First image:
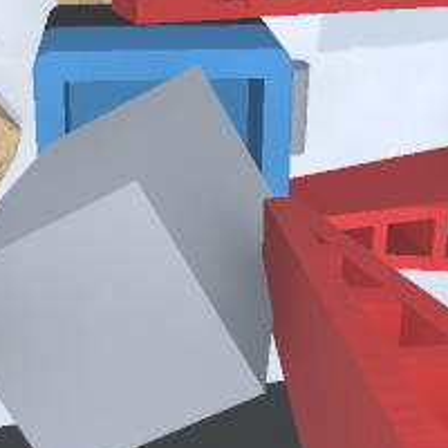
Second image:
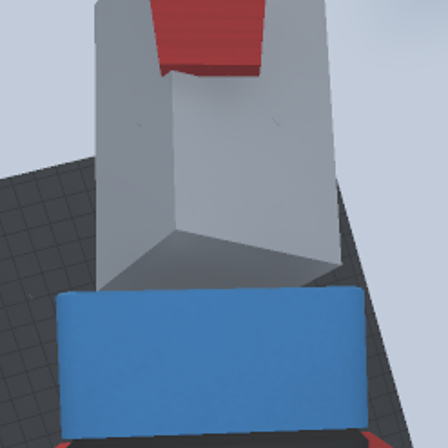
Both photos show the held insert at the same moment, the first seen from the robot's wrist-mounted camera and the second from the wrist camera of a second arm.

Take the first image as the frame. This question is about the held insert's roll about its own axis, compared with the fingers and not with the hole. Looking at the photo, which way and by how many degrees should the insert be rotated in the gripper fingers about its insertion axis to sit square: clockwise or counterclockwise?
clockwise, 30°
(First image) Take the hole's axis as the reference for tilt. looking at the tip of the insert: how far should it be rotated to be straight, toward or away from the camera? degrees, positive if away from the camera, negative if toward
-2°
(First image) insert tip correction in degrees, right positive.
-12
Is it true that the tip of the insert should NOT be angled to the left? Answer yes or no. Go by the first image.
no
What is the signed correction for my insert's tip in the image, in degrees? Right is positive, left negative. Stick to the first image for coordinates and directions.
-12°
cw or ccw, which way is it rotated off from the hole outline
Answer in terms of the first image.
ccw
